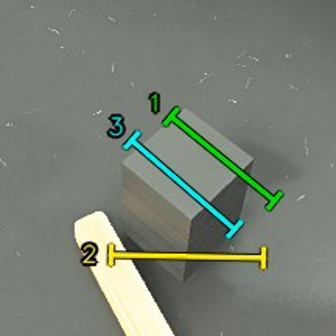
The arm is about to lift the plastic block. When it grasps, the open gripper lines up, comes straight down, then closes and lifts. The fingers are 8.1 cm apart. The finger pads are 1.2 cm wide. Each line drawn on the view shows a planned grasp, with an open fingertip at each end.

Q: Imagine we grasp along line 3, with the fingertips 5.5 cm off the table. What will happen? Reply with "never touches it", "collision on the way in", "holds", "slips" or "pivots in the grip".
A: holds
